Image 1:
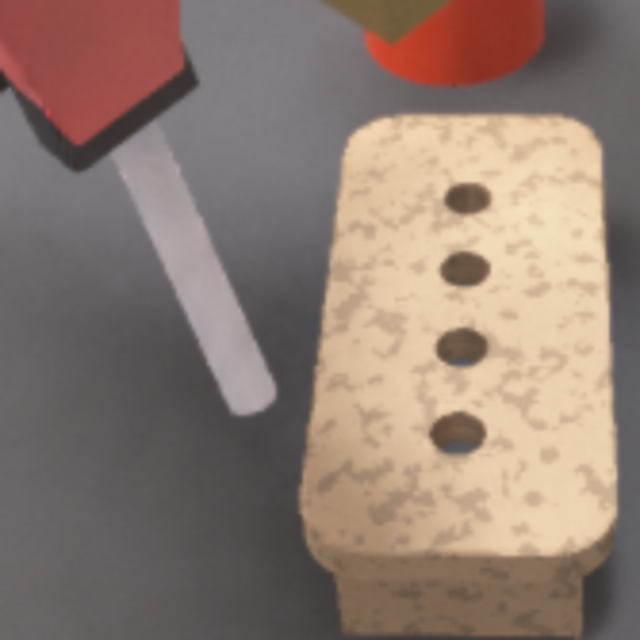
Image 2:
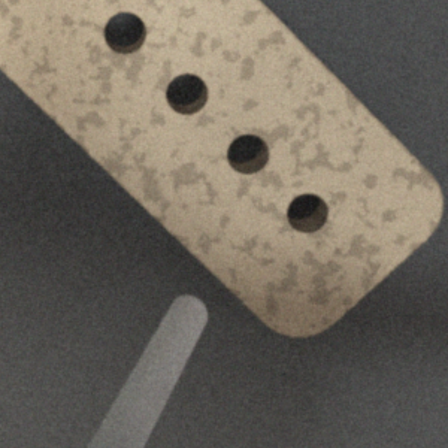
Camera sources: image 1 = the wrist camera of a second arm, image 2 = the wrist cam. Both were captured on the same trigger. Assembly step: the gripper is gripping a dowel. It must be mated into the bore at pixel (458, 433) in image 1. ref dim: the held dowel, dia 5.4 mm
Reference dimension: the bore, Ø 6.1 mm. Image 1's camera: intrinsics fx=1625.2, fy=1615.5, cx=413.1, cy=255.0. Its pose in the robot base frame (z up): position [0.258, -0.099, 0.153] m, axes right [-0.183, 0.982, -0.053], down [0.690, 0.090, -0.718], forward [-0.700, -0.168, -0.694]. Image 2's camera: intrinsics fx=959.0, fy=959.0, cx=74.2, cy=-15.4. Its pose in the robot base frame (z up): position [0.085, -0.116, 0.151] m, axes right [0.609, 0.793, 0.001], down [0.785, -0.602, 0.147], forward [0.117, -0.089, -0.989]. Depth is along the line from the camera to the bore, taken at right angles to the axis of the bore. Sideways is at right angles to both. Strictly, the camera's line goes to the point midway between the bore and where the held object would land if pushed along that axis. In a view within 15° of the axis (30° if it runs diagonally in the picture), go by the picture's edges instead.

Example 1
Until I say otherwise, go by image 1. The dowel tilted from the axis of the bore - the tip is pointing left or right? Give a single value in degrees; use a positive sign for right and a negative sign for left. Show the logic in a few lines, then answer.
Tip at (255, 402)
30 mm back along its center line: (147, 165)
If it were straight, that would be at (217, 197)
The difference has a component of 72.5 px left
At about 10.31 px/mm, that's 72.5 / 10.31 = 7.0 mm
Its rear end leans asin(7.0 / 30) = 13° that way, so its tip points right
So: 13
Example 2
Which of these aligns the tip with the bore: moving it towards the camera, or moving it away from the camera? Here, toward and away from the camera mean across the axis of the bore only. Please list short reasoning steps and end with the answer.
Image 1: tip at (255, 402), bore at (458, 433)
Image 2: tip at (190, 311), bore at (307, 213)
Let g be the gap along the axis, d the offset away from image 1's camera, and s the offset to the right in image 1
s ≈ -21.3 mm
In image 1 it looks 4.4 mm out along the axis: 0.64 g + 0.77 d + 0.07 s = 4.4
In image 2 it looks 3.3 mm out along the axis: 0.43 g - 0.84 d - 0.34 s = 3.3
Solving: g = 2.2 mm, d = 5.8 mm
So: Towards
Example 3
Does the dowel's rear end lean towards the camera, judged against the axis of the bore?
No
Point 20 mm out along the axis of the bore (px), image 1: (451, 303)
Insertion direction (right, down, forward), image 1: [0.05, 0.72, 0.69]
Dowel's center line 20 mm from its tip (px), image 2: (149, 386)
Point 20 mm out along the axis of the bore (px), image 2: (346, 274)
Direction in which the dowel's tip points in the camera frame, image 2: [0.37, -0.16, 0.92]
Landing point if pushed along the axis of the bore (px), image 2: (188, 303)
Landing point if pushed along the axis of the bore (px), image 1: (257, 416)
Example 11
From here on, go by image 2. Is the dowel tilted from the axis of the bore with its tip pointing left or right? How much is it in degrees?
20° right
